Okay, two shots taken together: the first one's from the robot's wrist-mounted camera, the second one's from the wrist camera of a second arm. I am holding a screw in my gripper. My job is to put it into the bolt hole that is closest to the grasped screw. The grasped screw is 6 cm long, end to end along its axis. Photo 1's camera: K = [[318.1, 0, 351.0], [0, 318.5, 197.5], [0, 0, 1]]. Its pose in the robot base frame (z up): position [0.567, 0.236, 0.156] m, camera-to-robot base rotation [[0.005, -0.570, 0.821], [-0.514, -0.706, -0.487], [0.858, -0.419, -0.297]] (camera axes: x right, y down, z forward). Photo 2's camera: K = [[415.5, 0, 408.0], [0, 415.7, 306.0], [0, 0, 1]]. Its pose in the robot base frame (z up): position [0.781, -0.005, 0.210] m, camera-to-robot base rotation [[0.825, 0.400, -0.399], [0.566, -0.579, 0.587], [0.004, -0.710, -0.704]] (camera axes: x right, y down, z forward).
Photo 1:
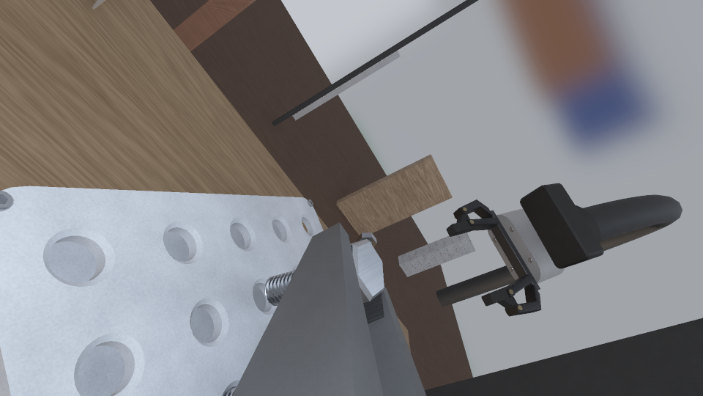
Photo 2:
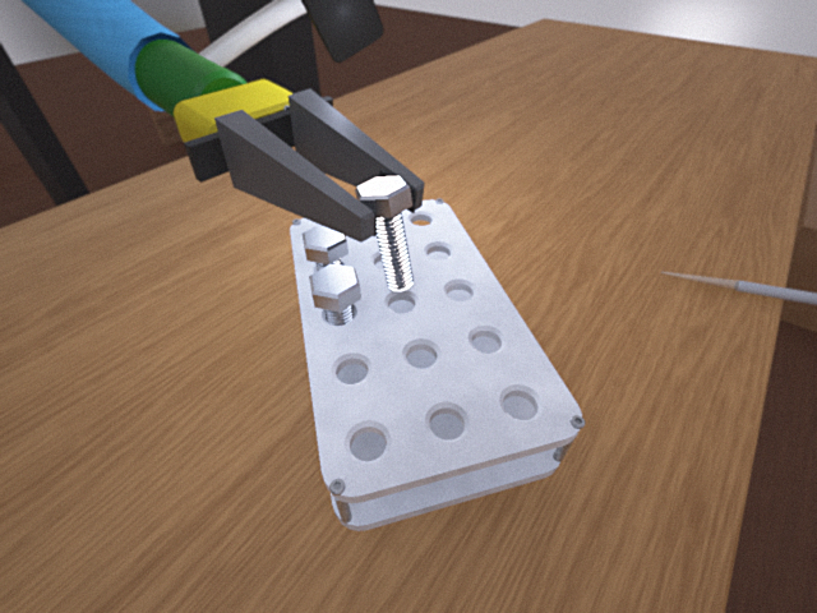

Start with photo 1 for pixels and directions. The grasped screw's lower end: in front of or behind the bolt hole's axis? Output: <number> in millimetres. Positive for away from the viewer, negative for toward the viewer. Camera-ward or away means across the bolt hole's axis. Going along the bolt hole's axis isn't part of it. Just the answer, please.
-3.7

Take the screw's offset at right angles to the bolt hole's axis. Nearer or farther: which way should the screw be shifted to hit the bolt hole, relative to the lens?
Farther

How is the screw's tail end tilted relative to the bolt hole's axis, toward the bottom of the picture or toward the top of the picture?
Down

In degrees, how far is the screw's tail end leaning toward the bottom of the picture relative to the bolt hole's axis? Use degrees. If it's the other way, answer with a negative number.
7

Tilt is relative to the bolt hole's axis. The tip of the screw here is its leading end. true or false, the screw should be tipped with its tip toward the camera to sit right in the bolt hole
true

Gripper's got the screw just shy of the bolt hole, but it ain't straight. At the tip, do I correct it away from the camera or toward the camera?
Toward

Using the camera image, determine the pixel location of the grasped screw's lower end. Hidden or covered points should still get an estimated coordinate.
[274, 291]

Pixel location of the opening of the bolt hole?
[265, 296]

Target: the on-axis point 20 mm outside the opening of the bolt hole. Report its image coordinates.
[295, 283]

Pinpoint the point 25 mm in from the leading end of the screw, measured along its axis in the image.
[311, 282]

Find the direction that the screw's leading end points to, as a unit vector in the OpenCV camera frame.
[-0.83, 0.31, 0.46]

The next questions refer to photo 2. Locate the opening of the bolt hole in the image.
[401, 301]

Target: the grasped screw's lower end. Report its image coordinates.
[401, 285]

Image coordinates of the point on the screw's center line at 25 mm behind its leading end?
[393, 247]

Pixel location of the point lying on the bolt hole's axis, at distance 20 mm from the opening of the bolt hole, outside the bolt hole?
[401, 274]

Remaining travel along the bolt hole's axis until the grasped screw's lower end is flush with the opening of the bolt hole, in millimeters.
9.2 mm

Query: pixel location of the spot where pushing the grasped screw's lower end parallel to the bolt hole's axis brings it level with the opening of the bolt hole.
[401, 296]

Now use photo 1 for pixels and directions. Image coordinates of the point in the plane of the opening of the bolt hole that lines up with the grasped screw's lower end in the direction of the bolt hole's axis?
[261, 296]

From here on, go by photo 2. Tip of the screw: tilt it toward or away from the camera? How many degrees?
Away, 8°

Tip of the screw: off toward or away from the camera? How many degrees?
Toward, 8°
